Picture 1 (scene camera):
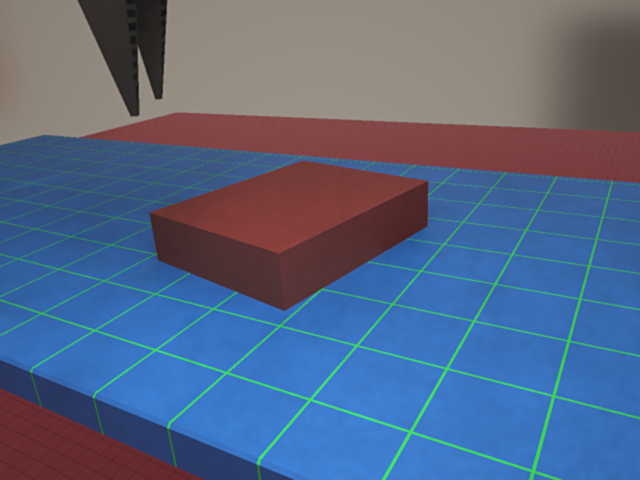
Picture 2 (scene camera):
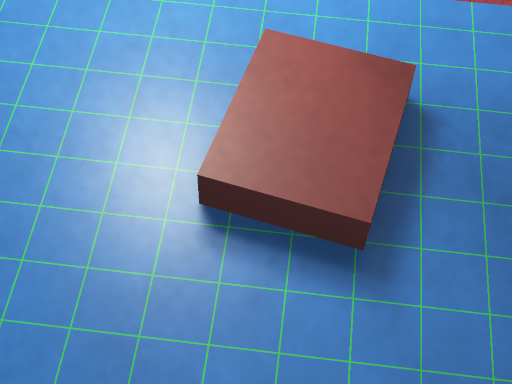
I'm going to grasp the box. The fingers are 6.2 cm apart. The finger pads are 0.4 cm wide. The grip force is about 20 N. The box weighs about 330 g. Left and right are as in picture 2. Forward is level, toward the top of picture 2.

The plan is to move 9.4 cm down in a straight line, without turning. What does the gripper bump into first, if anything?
Nothing
